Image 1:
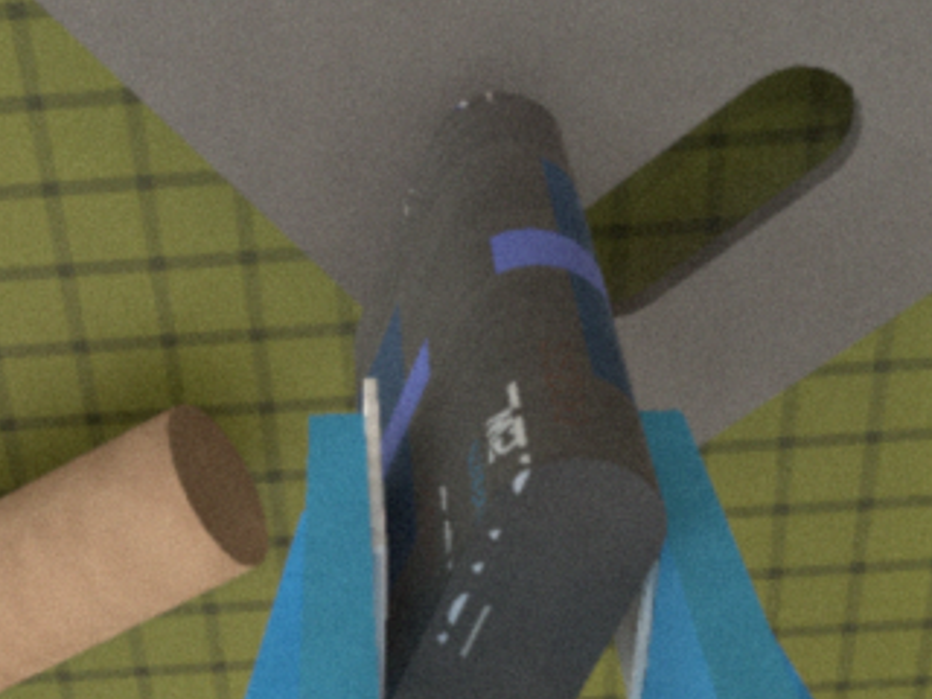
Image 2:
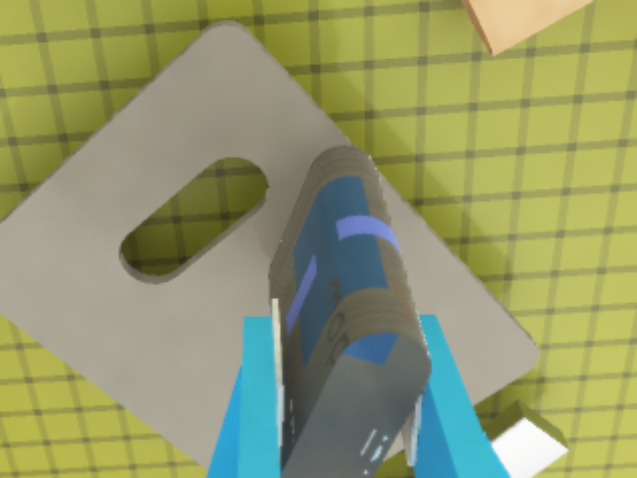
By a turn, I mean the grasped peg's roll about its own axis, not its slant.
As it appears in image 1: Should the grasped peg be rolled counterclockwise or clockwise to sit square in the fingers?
Counterclockwise
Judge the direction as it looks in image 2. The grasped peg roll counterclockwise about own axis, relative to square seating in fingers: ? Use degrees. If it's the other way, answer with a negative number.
-19
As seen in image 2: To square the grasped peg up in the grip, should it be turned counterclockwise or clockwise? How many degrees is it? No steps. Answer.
Counterclockwise, 19°
